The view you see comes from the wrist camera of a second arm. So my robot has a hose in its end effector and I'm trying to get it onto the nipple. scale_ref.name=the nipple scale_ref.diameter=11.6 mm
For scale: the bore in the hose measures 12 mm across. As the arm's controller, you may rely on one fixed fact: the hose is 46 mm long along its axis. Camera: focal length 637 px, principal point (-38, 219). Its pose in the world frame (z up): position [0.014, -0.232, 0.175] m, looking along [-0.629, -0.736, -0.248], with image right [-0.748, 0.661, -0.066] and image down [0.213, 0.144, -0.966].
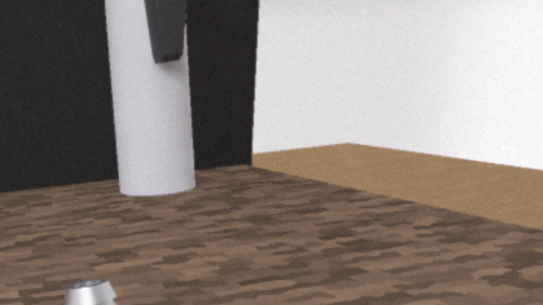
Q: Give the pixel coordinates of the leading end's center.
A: (157, 190)
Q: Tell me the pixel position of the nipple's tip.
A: (86, 283)
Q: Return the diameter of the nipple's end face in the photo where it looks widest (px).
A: 42
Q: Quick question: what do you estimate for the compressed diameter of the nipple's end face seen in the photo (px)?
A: 7
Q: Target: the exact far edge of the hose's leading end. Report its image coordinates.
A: (154, 184)
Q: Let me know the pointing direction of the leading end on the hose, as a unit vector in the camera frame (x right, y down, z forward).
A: [0.12, 0.98, 0.17]
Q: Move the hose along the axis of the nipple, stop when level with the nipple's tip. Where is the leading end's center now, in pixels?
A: (173, 271)
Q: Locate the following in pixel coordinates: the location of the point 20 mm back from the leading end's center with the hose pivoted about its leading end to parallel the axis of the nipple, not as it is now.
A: (137, 93)
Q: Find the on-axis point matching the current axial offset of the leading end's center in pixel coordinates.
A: (70, 206)
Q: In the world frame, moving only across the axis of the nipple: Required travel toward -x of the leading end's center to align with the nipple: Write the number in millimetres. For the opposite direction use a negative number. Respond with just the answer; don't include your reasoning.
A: -8.6
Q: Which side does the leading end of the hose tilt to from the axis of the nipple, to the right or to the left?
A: Left
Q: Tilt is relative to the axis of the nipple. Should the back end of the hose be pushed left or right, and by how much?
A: Left, 6.6°
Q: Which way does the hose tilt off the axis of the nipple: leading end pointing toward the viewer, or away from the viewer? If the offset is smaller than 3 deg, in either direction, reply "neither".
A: Away
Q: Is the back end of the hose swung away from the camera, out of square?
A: No
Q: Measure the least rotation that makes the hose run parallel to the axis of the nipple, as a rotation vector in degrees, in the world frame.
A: [9, -1, 0]
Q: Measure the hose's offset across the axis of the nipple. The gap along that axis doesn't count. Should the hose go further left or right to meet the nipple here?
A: left
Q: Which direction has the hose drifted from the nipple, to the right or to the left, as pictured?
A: It has drifted to the right.
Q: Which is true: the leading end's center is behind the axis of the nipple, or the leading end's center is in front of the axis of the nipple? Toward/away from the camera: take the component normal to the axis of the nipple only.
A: In front
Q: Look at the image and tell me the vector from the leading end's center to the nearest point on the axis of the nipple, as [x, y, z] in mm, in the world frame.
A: [8.6, -15.6, -3.8]
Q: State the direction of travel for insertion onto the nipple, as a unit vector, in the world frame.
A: [0.03, 0.25, -0.97]
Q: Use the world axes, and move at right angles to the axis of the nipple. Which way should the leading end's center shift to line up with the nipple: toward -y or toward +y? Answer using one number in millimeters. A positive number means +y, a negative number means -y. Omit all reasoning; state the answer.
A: -15.6
